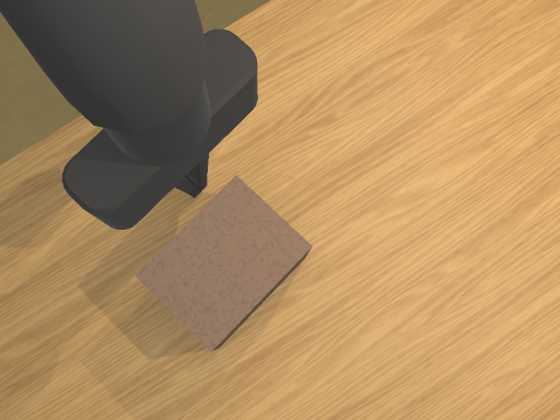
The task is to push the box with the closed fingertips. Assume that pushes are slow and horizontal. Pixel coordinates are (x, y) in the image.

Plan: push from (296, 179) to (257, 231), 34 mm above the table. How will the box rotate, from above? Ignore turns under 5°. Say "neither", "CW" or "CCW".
neither
